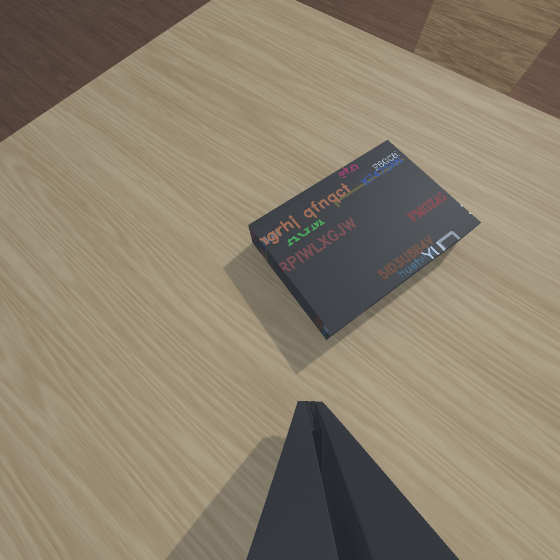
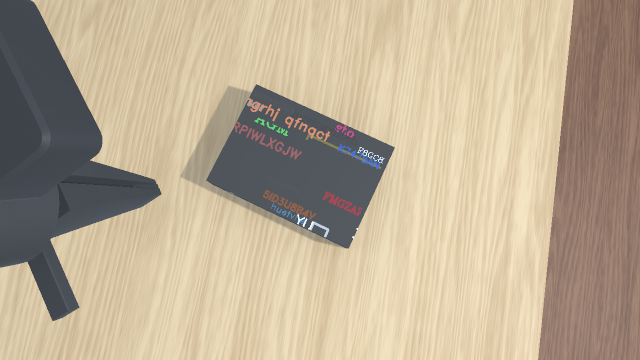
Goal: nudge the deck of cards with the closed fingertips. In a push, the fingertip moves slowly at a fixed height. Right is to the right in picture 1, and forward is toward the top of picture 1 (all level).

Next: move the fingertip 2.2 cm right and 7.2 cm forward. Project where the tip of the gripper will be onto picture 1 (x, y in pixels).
(348, 264)

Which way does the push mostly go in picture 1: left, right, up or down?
up

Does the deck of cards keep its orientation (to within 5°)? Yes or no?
Yes
